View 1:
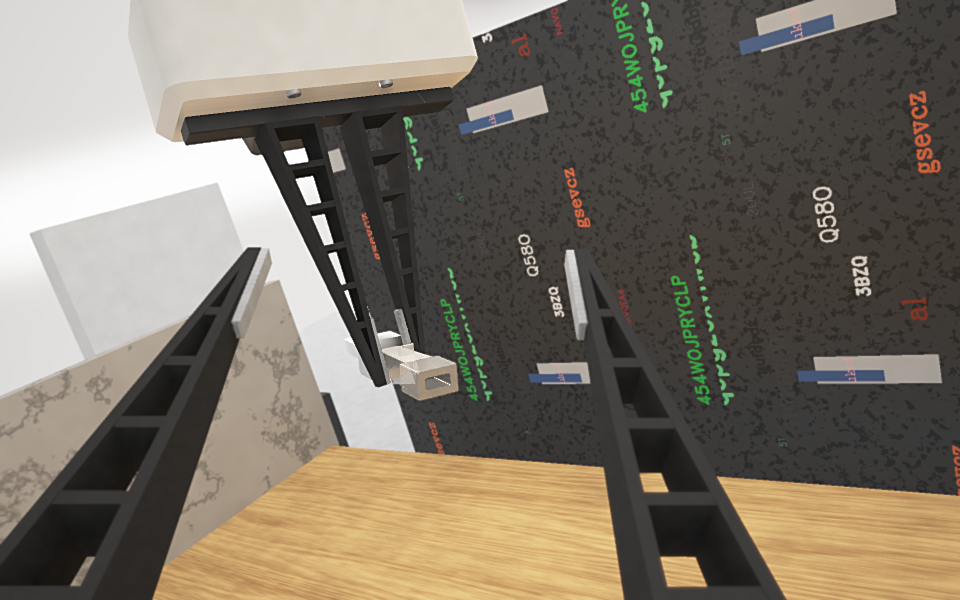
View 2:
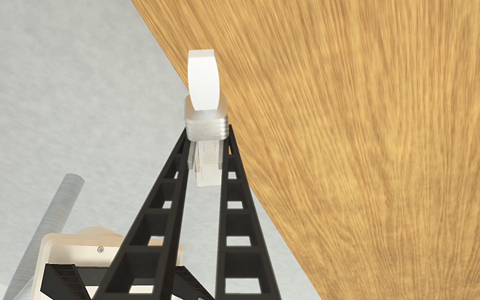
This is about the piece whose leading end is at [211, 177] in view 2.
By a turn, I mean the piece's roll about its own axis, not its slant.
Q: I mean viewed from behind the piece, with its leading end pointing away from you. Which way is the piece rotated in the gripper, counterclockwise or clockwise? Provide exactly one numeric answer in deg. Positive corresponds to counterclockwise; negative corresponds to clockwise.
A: +5.6
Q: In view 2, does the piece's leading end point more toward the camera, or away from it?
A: Away
